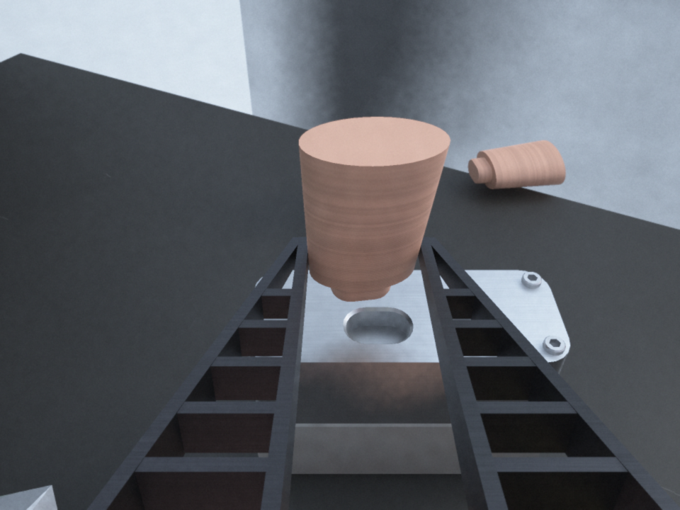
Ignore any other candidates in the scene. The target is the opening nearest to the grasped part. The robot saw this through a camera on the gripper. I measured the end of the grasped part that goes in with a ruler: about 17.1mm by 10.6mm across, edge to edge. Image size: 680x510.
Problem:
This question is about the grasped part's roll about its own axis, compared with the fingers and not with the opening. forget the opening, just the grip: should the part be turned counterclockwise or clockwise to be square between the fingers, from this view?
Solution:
clockwise
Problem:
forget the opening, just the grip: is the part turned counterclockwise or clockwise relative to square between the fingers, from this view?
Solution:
counterclockwise
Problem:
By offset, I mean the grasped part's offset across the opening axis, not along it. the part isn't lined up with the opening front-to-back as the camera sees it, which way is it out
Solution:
forward, toward the camera
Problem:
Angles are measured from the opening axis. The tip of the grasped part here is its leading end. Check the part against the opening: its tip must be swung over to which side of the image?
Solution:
Right
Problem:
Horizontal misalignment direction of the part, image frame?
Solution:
left
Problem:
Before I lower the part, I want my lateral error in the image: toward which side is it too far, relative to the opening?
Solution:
The left.
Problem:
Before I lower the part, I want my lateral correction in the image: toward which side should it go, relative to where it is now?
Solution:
The right.
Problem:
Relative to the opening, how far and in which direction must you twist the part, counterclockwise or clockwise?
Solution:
Twist it 11° clockwise.
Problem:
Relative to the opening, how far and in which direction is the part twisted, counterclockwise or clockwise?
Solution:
It's twisted 11° counterclockwise.
